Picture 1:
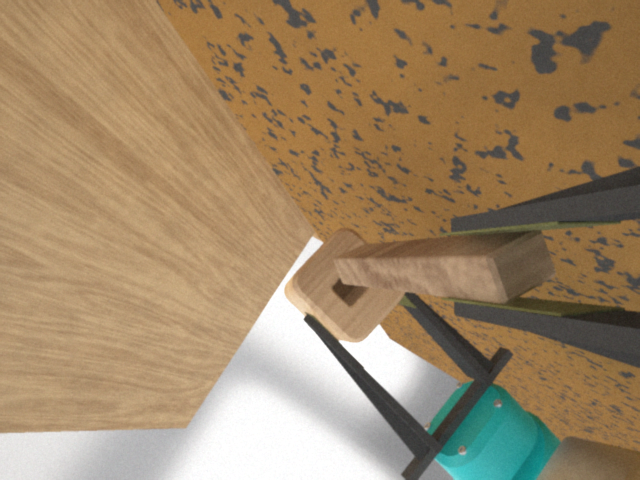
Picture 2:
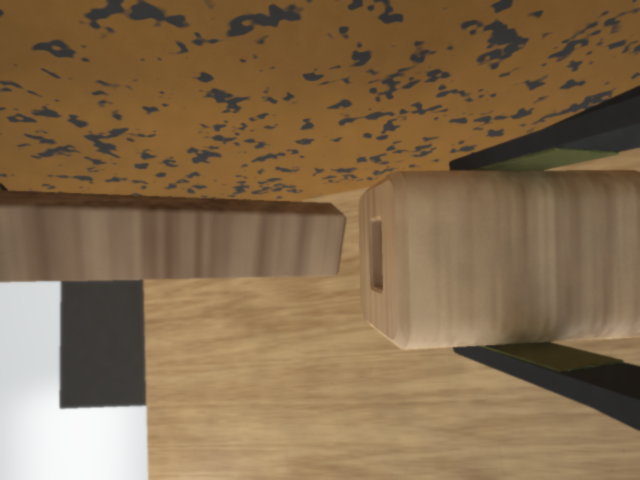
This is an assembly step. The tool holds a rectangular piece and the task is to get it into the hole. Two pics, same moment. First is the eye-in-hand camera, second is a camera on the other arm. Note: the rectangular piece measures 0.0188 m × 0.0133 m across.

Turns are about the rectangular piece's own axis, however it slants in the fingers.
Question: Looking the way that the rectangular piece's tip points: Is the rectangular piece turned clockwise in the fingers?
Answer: no
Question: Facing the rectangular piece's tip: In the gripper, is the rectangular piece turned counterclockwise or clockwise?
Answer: clockwise
